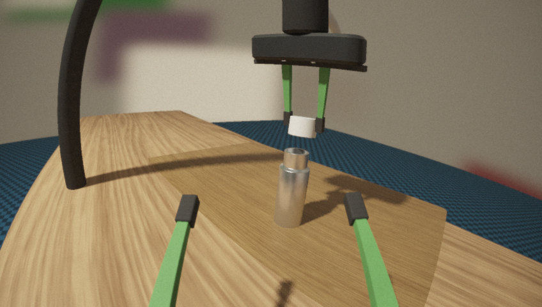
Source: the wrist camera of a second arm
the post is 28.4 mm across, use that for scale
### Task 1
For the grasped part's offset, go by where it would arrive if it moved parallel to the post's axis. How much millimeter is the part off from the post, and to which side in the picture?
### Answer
3 mm to the right
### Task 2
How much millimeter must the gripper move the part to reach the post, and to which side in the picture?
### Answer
3 mm to the left
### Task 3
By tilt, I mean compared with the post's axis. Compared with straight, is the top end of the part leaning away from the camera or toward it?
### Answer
Away
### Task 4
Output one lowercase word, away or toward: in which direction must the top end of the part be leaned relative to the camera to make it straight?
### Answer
toward
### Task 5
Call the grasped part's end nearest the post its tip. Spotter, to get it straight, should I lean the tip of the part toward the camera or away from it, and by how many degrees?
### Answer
Away from the camera, 5°
